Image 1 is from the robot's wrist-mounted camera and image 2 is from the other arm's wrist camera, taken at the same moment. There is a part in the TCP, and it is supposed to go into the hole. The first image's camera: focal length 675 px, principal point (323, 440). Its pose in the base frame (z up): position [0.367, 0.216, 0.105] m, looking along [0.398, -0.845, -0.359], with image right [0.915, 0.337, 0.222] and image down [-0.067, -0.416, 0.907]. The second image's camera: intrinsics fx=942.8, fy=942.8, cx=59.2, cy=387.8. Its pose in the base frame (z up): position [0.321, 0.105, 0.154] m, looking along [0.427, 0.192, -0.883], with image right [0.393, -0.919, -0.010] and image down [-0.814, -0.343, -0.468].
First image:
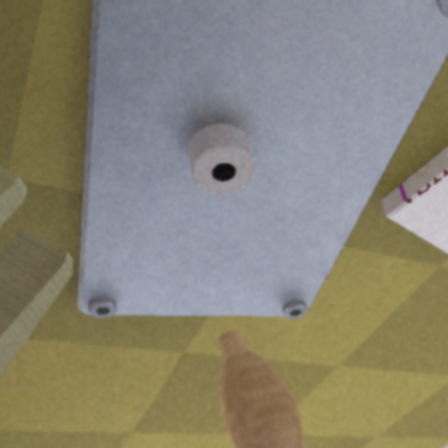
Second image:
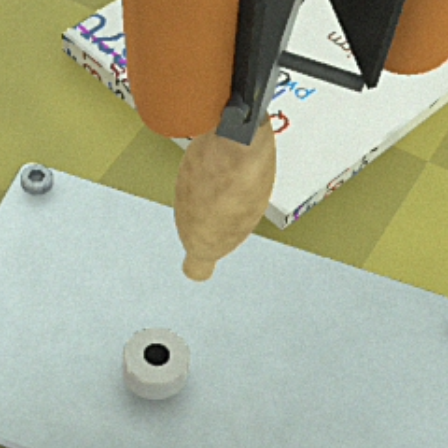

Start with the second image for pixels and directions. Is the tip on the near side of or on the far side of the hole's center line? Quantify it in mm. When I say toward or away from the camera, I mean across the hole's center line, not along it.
Near side, 4.7 mm
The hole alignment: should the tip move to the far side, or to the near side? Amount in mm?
Far side, 4.7 mm
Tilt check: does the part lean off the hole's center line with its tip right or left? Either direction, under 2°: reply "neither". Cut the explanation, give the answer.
Left
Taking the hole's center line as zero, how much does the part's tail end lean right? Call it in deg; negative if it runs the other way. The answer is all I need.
4
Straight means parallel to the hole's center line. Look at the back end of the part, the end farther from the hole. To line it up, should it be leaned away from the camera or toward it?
Toward it
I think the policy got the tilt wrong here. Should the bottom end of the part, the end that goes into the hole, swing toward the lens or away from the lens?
away
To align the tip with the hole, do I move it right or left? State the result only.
Left
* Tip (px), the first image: (228, 336)
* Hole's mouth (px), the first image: (224, 172)
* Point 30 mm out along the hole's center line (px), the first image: (253, 304)
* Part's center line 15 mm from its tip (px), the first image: (259, 412)
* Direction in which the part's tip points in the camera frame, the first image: [-0.38, -0.89, 0.24]
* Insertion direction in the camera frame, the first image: [-0.22, -0.91, 0.36]
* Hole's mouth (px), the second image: (156, 354)
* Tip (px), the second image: (196, 270)
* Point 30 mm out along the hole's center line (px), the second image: (173, 254)
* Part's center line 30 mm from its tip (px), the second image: (251, 92)
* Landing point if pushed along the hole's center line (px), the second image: (174, 381)
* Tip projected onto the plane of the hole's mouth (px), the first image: (199, 188)
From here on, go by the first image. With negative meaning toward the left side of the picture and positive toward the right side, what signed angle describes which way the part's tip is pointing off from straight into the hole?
-10°
